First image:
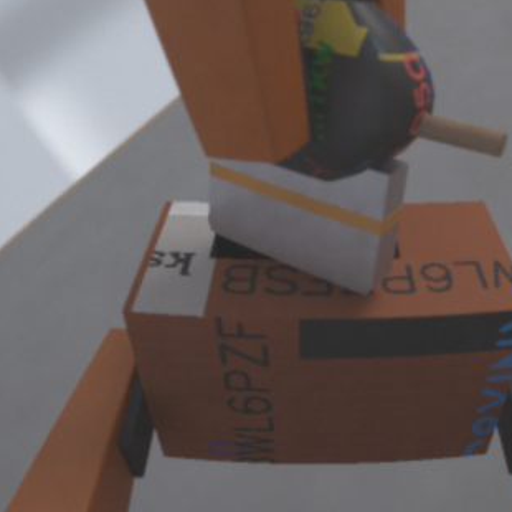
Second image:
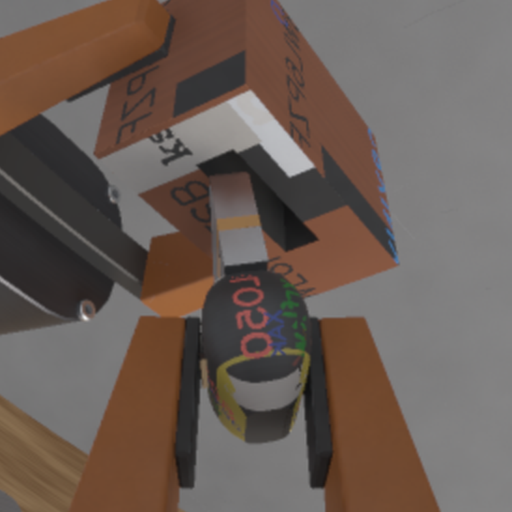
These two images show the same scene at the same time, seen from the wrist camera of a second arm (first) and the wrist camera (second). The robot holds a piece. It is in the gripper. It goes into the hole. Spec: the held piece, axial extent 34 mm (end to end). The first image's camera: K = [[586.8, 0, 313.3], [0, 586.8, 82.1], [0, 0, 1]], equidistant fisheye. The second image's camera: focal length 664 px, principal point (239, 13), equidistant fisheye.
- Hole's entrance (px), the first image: (304, 245)
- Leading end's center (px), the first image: (294, 254)
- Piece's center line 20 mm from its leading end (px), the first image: (308, 110)
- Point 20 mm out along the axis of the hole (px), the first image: (303, 118)
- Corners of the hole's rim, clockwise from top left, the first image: (215, 231), (395, 231), (401, 258), (208, 258)
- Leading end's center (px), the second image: (228, 224)
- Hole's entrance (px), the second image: (262, 205)
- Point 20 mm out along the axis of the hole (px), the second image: (264, 316)
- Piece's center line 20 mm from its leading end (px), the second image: (249, 335)
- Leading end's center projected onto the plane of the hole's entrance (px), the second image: (228, 212)
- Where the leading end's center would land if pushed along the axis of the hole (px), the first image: (294, 268)

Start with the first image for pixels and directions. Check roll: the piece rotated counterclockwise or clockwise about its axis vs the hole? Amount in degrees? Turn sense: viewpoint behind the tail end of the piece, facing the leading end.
33 deg clockwise

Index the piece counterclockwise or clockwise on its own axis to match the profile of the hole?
Counterclockwise

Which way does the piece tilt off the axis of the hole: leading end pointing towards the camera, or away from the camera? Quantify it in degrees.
8 deg towards

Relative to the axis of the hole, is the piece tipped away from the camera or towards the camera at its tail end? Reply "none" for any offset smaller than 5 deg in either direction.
Away

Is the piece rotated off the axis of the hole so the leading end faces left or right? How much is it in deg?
6 deg left

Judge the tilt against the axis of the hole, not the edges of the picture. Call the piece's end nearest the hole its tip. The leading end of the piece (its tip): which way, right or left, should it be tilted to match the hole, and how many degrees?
Right, 6°

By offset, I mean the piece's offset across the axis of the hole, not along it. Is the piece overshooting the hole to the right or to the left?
left

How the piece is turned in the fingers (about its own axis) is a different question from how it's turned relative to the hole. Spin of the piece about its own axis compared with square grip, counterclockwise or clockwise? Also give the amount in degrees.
0 deg

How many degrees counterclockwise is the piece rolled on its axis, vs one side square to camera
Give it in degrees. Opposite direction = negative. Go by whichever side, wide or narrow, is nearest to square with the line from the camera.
-32

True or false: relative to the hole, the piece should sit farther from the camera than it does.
True

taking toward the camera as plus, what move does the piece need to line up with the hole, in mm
-5.3 mm
